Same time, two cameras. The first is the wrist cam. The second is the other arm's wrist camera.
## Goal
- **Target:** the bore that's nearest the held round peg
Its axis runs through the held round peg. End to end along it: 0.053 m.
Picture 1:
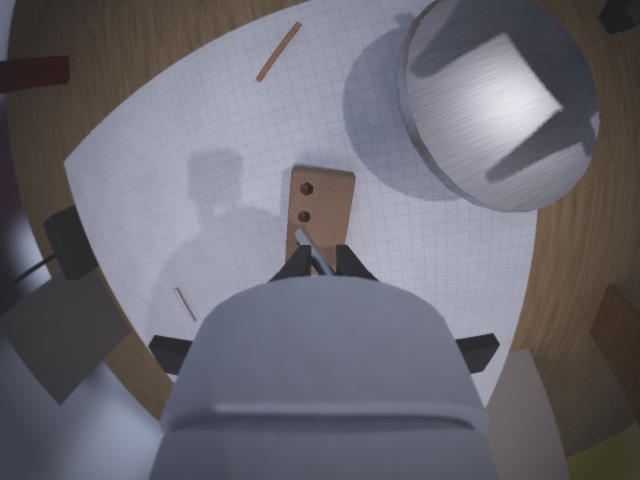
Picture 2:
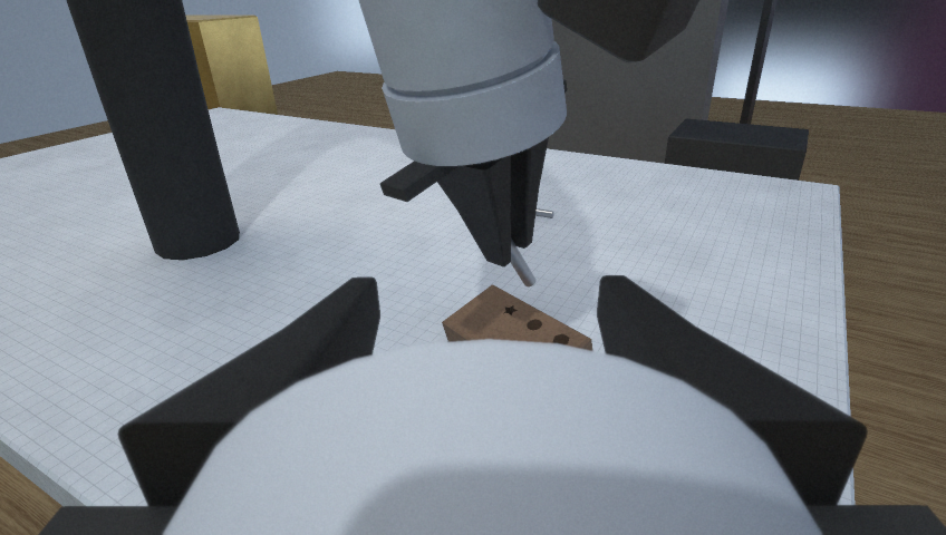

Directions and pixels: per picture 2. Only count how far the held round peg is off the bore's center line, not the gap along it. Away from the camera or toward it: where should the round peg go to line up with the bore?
Away from it
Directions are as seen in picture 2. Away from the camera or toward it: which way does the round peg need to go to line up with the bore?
away
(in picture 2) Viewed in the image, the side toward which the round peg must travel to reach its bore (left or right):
Left
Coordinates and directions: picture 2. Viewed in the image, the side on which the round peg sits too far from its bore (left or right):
Right
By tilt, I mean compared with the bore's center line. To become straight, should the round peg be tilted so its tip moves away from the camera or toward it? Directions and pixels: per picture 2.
It should be tilted so its tip moves toward the camera.
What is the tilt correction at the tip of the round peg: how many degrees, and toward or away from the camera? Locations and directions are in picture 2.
14° toward the camera
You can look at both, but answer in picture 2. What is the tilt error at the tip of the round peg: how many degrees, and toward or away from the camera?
14° away from the camera
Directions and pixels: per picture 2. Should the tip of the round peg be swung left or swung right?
It should be swung left.
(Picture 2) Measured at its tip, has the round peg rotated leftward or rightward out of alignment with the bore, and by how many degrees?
Rightward, 13°
